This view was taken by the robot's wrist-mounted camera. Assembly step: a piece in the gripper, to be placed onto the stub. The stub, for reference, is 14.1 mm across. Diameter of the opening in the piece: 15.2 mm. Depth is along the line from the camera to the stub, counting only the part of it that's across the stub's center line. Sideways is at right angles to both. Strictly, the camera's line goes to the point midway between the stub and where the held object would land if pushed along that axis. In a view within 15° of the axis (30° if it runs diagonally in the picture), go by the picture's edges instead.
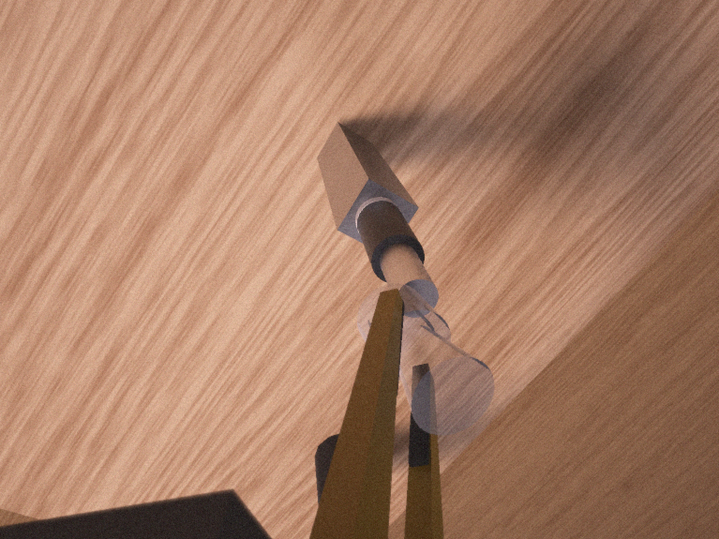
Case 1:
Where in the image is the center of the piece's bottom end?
x=391, y=315

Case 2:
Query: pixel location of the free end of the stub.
x=417, y=298

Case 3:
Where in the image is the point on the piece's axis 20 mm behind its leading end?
x=414, y=345

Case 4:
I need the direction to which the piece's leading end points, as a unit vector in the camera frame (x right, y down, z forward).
[-0.32, -0.36, 0.88]

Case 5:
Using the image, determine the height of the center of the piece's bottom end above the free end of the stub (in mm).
3.9

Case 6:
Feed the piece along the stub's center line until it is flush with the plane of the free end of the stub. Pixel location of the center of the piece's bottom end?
x=388, y=309
